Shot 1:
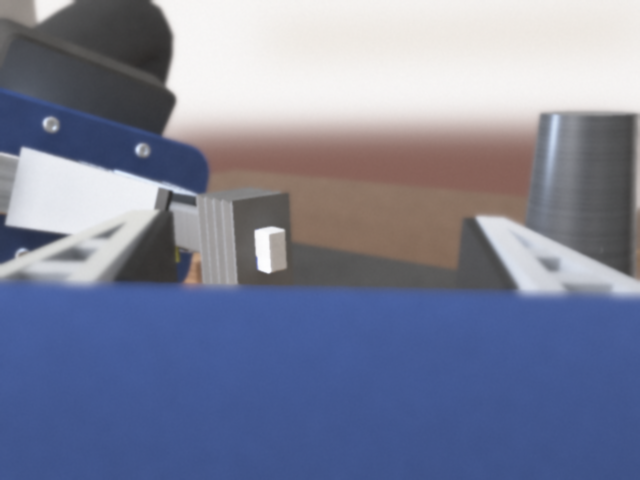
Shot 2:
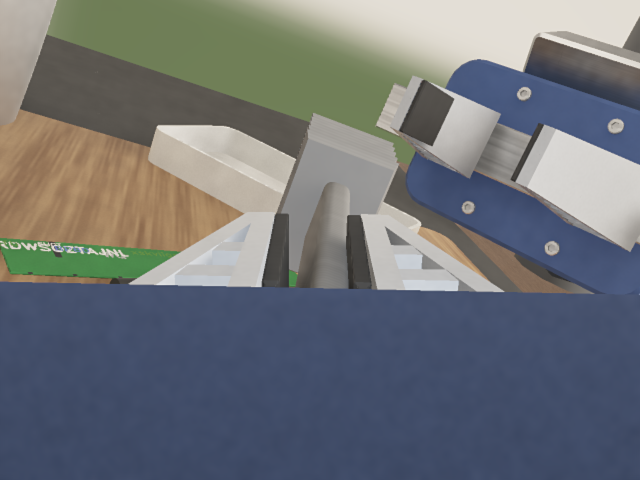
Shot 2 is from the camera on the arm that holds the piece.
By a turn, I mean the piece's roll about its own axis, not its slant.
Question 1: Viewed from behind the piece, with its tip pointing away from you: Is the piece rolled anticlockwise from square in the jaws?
no
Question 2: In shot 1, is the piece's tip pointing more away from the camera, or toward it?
toward
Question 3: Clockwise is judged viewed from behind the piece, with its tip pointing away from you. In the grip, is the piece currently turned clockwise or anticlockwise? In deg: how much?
clockwise, 19°
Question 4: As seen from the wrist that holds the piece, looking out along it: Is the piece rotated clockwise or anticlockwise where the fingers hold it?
clockwise
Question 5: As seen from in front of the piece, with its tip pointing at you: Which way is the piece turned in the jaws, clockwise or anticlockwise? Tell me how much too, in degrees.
anticlockwise, 19°
